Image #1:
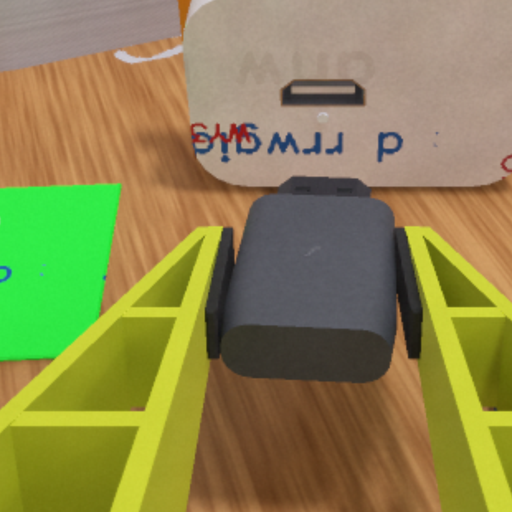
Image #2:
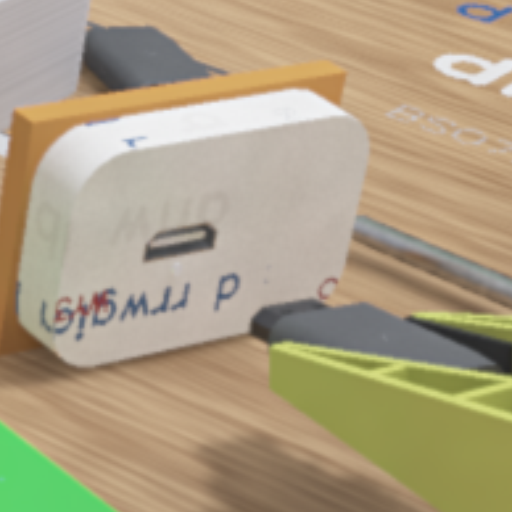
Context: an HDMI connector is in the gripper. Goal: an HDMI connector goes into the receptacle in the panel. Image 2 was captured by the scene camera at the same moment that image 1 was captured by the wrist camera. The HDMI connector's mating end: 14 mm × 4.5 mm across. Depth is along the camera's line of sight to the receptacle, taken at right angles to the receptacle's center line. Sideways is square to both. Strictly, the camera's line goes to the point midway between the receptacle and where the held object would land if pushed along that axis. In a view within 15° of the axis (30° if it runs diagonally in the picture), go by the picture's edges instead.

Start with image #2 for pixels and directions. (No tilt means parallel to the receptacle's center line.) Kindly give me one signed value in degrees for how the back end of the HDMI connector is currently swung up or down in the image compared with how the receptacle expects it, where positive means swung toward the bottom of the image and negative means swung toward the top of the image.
-6°
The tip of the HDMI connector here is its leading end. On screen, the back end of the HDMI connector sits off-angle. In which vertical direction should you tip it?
Down
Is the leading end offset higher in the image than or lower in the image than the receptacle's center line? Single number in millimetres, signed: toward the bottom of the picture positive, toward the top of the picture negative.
0.0
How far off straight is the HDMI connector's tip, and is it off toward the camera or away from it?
9°, away from the camera
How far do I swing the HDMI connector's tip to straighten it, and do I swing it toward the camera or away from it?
9°, toward the camera
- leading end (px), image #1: (325, 189)
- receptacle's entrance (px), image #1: (323, 92)
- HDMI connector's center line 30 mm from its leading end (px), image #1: (311, 304)
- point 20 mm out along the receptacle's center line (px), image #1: (324, 160)
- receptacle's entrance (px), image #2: (181, 241)
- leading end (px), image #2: (285, 315)
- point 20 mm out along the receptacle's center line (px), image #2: (257, 294)
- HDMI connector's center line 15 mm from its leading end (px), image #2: (345, 344)
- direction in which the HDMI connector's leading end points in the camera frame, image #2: [-0.43, -0.33, 0.84]
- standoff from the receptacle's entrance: 27.1 mm
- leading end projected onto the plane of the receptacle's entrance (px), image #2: (181, 241)
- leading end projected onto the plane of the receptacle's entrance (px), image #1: (323, 93)
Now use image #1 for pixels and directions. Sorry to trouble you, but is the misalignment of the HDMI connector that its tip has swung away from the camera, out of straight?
Yes
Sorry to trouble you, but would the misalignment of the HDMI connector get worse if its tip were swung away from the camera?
Yes
